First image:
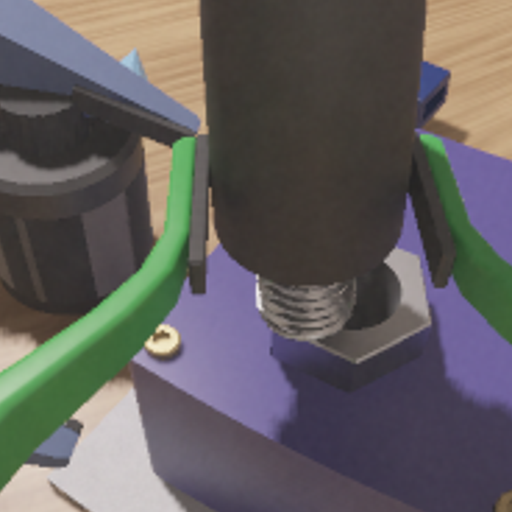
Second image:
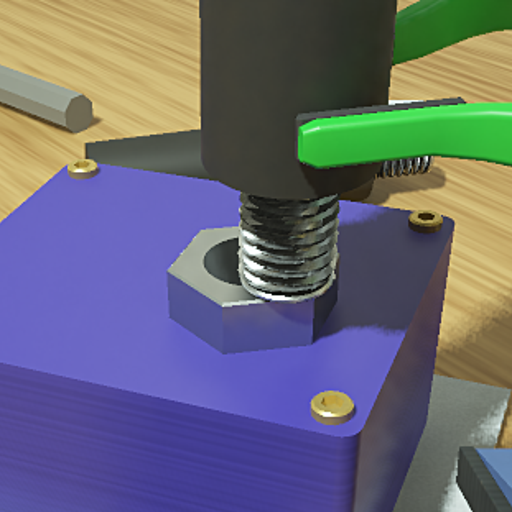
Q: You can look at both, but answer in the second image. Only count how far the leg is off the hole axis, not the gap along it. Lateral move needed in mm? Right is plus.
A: -5.4 mm
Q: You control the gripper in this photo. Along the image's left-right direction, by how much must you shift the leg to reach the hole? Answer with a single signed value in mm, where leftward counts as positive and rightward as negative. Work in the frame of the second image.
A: +5.4 mm
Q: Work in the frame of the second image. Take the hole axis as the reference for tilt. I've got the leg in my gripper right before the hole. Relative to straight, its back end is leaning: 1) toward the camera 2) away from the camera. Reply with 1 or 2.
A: 1
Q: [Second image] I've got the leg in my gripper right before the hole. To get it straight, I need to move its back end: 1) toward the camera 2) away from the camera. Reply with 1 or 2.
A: 2
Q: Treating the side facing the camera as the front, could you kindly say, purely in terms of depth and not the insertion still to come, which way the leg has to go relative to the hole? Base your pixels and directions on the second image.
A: Toward the back
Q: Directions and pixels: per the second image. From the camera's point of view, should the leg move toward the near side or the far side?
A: Toward the far side.
